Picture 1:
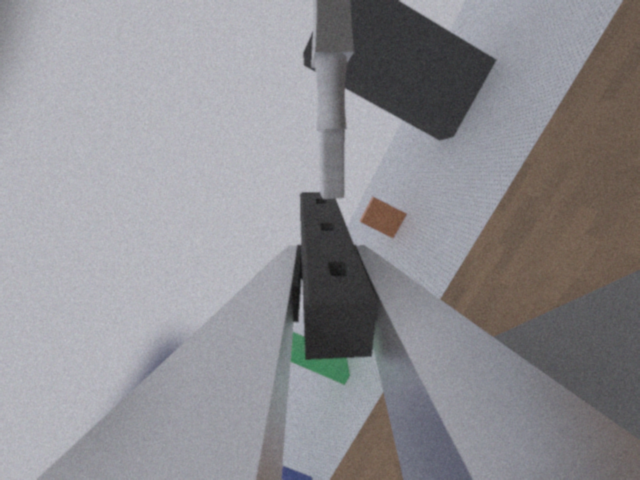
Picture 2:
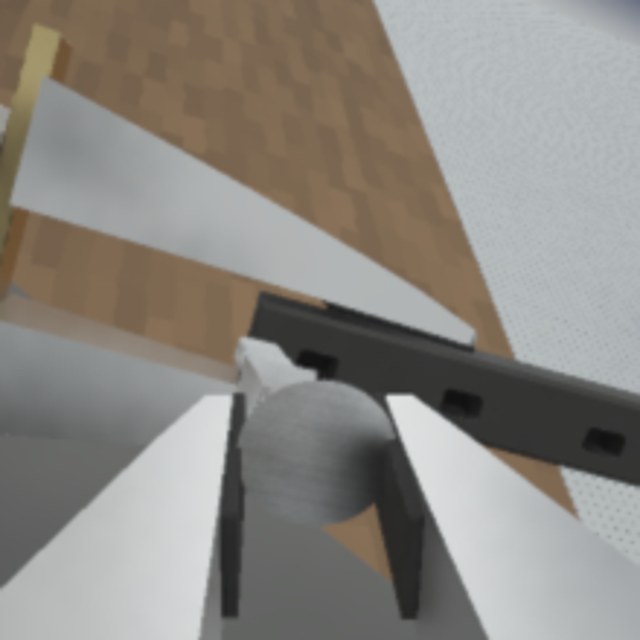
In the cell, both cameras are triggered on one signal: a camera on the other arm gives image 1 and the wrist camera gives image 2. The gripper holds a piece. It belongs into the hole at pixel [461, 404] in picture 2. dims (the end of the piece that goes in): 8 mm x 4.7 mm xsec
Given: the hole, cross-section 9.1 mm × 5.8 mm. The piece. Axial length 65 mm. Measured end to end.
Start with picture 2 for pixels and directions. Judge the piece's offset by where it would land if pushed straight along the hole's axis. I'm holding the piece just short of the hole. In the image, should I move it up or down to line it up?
down
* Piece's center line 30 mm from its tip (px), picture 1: (330, 40)
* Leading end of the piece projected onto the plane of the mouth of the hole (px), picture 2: (257, 330)
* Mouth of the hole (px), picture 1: (328, 226)
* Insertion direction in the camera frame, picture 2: [0.01, -0.22, 0.98]
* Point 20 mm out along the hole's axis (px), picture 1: (329, 176)
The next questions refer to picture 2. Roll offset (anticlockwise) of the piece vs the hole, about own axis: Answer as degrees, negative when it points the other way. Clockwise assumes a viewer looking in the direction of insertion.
+1
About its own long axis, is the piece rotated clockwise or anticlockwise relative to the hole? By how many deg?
Anticlockwise, 1 degree
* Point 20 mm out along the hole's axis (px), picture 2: (482, 428)
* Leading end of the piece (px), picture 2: (256, 352)
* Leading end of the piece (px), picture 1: (331, 195)
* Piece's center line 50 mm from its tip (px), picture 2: (298, 422)
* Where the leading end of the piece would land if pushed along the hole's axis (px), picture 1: (329, 297)
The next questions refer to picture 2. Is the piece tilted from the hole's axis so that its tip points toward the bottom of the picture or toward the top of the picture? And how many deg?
Up, 1 degree
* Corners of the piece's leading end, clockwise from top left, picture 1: (319, 193), (339, 192), (345, 198), (322, 199)
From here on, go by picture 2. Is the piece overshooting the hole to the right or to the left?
left
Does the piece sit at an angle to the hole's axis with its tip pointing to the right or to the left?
Left
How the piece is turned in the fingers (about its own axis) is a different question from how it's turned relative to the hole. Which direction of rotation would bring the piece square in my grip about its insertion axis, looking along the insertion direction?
Counterclockwise
